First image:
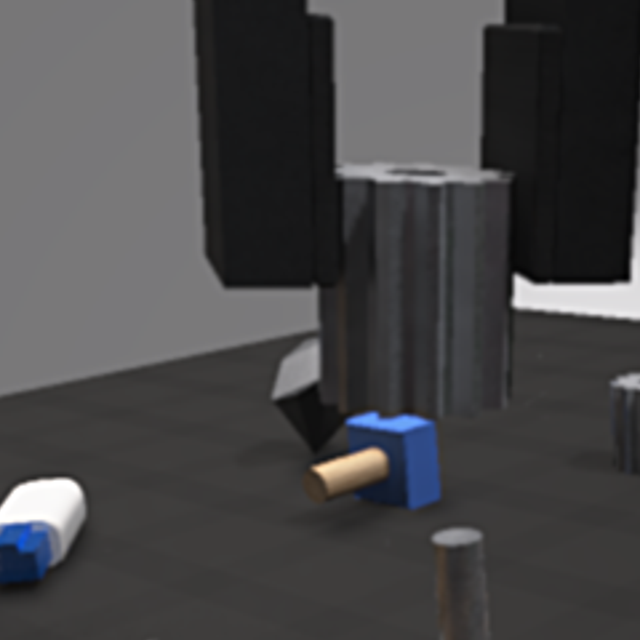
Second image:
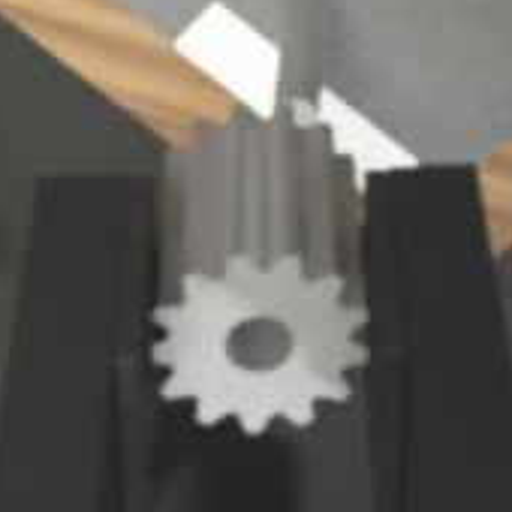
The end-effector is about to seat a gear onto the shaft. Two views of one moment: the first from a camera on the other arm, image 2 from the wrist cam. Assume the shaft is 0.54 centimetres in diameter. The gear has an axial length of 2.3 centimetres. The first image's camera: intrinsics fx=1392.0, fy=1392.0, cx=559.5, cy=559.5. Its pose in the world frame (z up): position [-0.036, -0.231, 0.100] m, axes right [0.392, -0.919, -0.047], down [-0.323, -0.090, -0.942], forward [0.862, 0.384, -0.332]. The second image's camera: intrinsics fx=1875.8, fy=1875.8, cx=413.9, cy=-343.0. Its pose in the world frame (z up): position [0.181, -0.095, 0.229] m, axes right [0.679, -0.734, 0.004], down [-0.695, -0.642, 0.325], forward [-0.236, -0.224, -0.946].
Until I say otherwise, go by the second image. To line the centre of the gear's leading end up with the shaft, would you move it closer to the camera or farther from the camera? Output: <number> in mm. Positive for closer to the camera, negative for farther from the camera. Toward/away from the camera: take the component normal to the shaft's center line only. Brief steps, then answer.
The second image: leading end at (258, 184), shaft at (294, 120)
The first image: leading end at (415, 396), shaft at (456, 536)
Let g be the gap along the axis, d the offset away from the second image's camera, and s the offset to the right in the second image
s ≈ -3.0 mm
In the second image it looks 6.5 mm out along the axis: 0.54 g + 0.84 d + 0.01 s = 6.5
In the first image it looks 15.0 mm out along the axis: 0.95 g - 0.31 d + 0.04 s = 15.0
Solving: g = 15.3 mm, d = -2.0 mm
Answer: -2.0
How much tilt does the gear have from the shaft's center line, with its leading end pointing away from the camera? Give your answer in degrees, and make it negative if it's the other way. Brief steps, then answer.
Leading end at (258, 184)
20 mm back along its center line: (259, 323)
If it were straight, that would be at (242, 314)
The difference has a component of 7.1 px farther from the camera
At about 9.19 px/mm, that's 7.1 / 9.19 = 0.8 mm
Its back end leans asin(0.8 / 20) = 2° that way, so its leading end points closer to the camera
Answer: -2
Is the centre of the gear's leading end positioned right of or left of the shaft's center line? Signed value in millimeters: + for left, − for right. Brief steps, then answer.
Leading end at (258, 184), shaft at (294, 120)
Gap along the axis ≈ 15.2 mm
Pushed straight on, it lands at (268, 101)
Its miss has a component of 27.8 px left
Scale that way ≈ 9.25 px/mm
Offset = 27.8 / 9.25 = 3.0 mm
Answer: 3.0
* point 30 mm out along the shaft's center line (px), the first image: (435, 253)
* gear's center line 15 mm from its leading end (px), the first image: (416, 252)
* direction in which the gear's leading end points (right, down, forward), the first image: [-0.04, 0.94, 0.35]
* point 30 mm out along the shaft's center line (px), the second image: (276, 300)
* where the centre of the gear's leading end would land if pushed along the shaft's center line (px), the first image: (426, 534)
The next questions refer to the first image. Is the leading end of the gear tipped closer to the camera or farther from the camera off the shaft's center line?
farther
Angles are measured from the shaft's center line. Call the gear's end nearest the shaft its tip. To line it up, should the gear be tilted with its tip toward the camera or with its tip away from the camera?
Tilt it 2° with its tip toward the camera.
